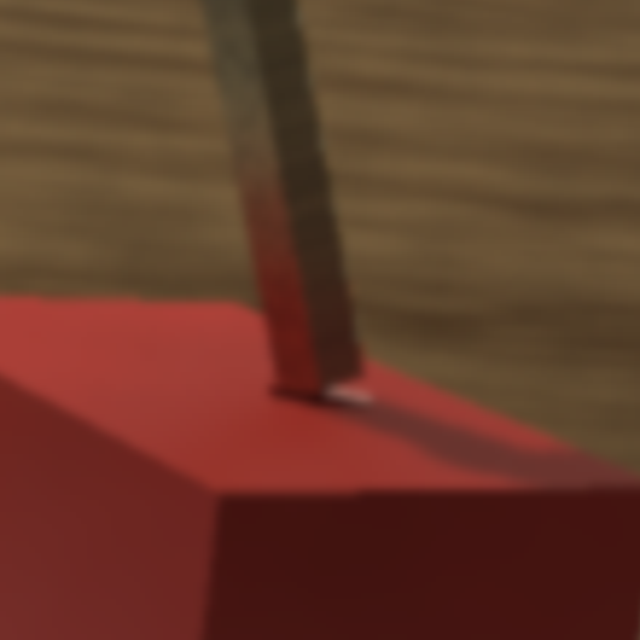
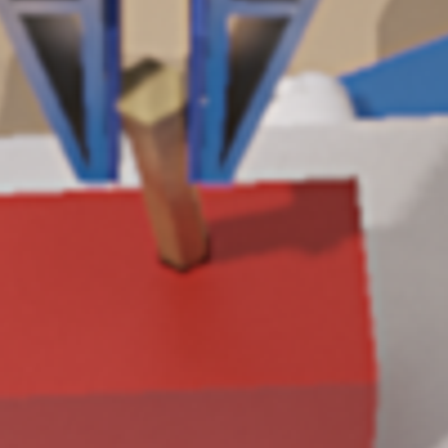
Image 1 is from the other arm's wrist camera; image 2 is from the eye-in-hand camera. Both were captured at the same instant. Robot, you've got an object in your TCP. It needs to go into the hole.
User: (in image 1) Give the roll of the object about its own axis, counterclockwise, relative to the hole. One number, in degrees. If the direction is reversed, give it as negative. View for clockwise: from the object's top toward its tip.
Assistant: -1

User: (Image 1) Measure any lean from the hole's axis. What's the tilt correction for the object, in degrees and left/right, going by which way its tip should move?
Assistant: 17° left

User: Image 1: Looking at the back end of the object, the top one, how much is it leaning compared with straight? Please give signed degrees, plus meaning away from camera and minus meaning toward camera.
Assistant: -11°

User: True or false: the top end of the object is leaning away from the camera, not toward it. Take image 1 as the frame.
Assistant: False

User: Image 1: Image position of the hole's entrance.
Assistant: (320, 396)

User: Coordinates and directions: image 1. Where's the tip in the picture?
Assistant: (321, 374)

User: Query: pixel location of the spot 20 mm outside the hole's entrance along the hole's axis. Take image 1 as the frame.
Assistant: (357, 108)

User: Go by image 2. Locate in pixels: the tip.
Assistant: (183, 244)

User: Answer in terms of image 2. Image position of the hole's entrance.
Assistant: (184, 249)

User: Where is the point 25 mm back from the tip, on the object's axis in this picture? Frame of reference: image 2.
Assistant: (172, 196)

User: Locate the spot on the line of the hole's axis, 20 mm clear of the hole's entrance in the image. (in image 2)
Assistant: (173, 163)

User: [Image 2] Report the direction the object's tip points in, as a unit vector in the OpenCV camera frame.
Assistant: [0.06, 0.31, 0.95]

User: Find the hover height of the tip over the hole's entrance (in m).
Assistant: 0.0016

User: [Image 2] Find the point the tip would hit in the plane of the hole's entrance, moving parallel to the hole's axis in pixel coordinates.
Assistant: (184, 250)

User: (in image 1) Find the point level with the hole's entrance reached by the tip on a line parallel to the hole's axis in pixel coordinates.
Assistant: (318, 396)
